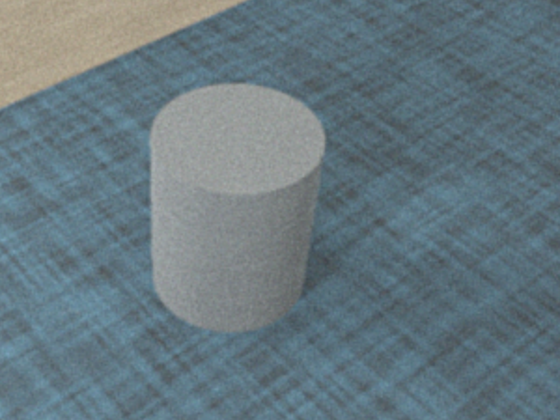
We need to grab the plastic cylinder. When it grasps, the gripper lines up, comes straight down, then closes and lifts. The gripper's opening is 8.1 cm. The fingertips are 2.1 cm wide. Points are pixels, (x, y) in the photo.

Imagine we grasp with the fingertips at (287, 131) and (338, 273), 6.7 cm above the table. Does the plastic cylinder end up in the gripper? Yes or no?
No
